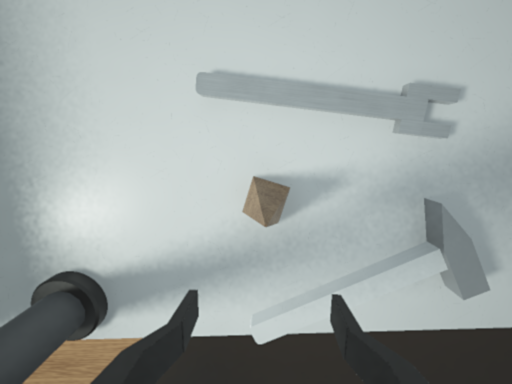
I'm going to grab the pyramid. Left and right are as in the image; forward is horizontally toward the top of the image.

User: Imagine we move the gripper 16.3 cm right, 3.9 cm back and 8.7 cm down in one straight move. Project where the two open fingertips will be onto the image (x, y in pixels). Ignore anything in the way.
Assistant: [390, 288] and [477, 290]

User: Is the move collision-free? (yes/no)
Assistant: yes

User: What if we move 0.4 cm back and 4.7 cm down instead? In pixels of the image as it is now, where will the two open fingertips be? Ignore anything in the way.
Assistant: [214, 270] and [315, 273]

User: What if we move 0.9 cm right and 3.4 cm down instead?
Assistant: [222, 275] and [330, 278]

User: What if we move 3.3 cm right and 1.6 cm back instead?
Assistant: [251, 327] and [382, 332]

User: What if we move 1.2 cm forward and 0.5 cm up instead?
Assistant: [195, 290] and [333, 295]

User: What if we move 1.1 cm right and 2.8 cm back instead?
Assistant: [217, 342] and [346, 347]

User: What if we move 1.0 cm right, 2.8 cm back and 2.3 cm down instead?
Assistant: [222, 318] and [334, 322]

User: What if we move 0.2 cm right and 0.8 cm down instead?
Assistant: [205, 295] and [331, 300]

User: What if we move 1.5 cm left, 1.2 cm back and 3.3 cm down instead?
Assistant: [191, 289] and [298, 292]
